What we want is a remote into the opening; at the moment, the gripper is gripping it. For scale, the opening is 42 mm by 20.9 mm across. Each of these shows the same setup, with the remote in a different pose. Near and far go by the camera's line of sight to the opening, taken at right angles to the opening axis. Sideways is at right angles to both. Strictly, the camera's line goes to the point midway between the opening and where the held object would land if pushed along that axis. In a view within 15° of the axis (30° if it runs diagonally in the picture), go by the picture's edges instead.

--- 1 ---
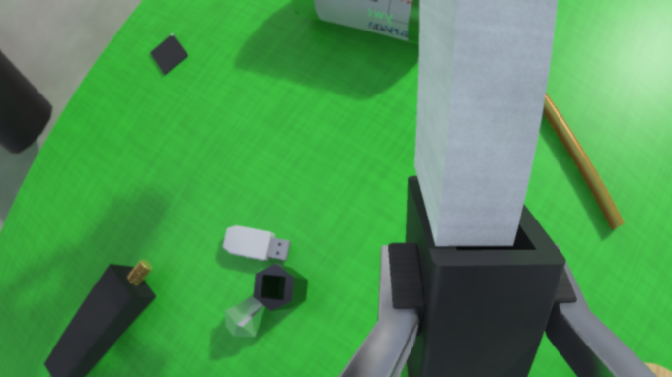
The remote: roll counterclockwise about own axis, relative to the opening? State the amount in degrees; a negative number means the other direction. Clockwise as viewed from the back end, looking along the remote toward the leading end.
0.0
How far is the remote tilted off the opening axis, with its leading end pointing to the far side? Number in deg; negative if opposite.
7.3
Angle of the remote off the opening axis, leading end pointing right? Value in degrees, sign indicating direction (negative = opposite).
-2.2
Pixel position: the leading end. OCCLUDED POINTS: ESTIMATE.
(458, 202)
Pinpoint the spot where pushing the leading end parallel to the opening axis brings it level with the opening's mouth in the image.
(457, 211)
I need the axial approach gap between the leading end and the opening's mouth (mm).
2.7

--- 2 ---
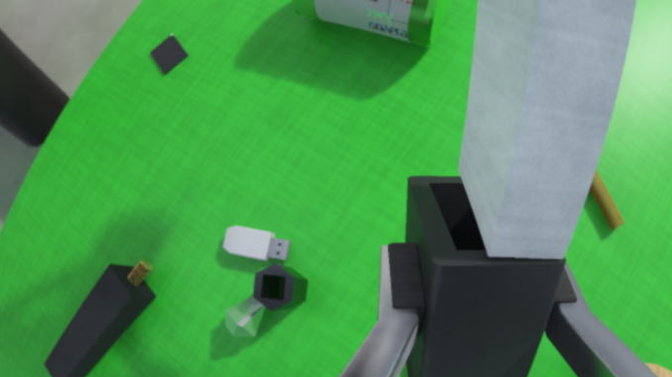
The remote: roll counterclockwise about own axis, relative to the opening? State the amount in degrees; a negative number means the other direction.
-1.7
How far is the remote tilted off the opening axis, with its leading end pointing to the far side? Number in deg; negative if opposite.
7.2
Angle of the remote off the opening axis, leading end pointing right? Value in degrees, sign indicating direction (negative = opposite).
-4.4
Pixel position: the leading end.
(505, 210)
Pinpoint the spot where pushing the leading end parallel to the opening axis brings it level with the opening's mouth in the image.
(503, 221)
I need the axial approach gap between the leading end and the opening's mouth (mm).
3.2

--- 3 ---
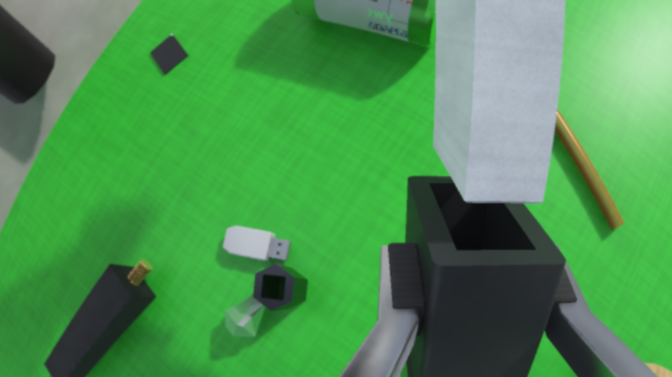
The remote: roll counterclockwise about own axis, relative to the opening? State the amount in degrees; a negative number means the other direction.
0.0
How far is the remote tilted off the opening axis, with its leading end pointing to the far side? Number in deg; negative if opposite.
0.0
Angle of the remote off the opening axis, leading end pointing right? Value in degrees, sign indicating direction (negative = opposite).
0.0
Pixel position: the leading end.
(480, 172)
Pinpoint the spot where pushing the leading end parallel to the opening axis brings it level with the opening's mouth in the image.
(476, 211)
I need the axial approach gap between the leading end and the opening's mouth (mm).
11.8

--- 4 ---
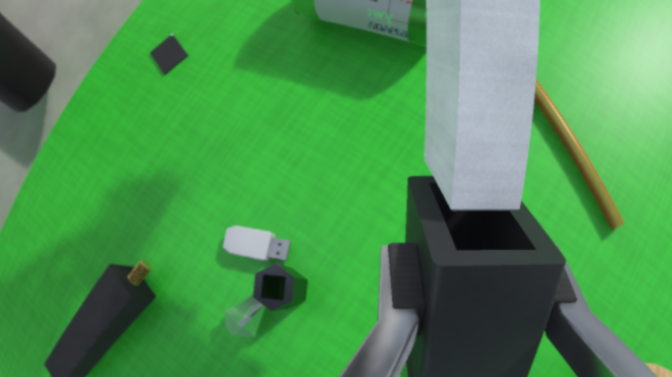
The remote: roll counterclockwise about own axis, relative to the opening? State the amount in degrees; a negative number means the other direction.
1.1
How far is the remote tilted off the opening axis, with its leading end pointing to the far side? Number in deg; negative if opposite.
-0.5
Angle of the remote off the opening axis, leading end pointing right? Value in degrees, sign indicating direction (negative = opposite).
0.1
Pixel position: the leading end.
(466, 183)
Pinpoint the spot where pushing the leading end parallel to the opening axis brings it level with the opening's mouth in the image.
(465, 192)
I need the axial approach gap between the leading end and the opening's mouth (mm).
3.1

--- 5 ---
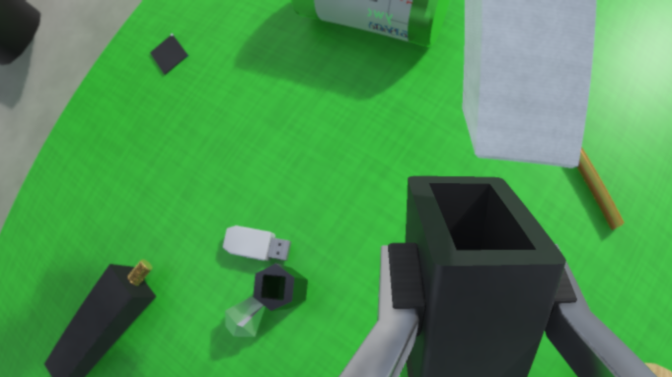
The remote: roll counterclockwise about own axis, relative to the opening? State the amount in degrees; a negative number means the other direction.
-10.7
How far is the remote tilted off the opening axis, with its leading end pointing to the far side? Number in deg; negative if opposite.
0.0
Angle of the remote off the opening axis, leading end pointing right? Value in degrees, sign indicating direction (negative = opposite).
0.1
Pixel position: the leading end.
(510, 134)
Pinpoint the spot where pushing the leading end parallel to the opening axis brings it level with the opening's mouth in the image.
(495, 240)
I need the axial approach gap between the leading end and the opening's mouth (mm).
27.3

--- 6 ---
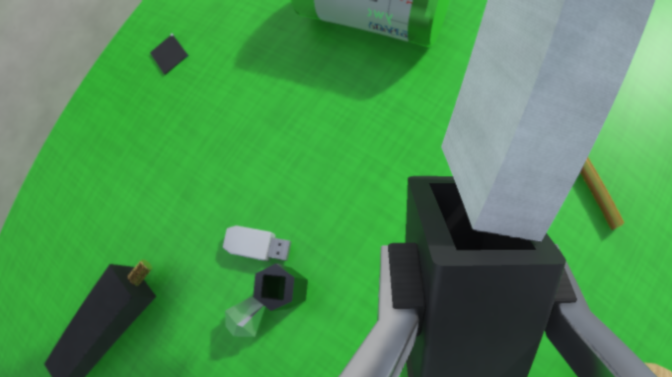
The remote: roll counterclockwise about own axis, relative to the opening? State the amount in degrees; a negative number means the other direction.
1.7
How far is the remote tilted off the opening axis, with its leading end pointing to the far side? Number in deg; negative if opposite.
6.0
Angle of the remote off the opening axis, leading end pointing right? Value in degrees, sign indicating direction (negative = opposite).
-14.9
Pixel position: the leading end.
(486, 190)
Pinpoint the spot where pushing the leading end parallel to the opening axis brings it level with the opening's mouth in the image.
(483, 210)
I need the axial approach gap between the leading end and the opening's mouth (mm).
6.2

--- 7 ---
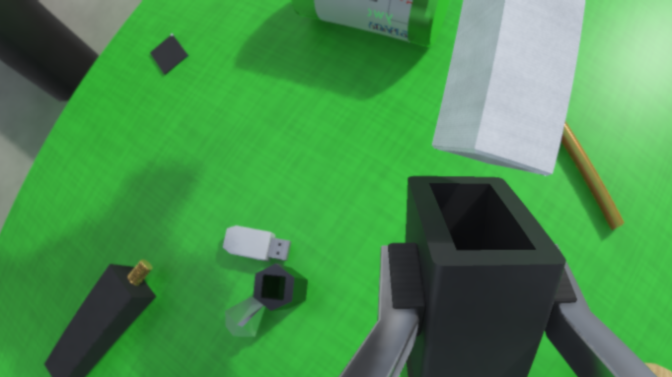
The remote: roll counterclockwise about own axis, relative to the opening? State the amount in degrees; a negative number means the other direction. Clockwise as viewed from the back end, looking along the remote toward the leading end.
0.5
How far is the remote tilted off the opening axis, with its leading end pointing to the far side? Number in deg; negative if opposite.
-20.1
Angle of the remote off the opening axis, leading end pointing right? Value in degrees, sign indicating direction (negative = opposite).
-8.3
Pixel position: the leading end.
(483, 159)
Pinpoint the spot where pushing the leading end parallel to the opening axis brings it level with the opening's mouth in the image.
(476, 215)
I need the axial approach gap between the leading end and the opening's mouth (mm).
16.5

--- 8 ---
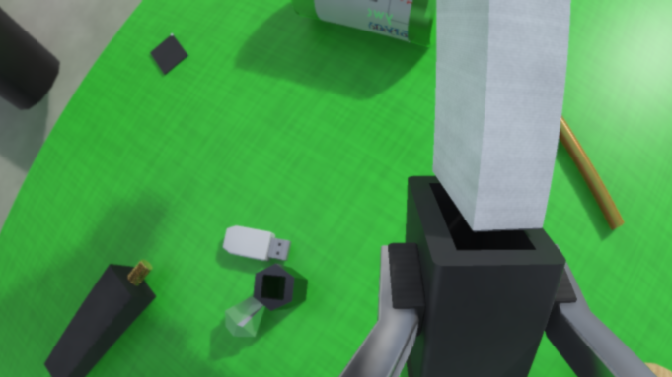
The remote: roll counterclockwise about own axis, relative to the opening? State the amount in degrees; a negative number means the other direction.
4.3
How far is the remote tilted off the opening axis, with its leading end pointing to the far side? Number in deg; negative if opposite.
0.0
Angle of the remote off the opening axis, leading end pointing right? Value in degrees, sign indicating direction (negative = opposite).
0.0
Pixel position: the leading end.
(481, 198)
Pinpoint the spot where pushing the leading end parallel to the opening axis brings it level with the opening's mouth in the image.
(480, 205)
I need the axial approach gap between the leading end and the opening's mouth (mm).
2.3
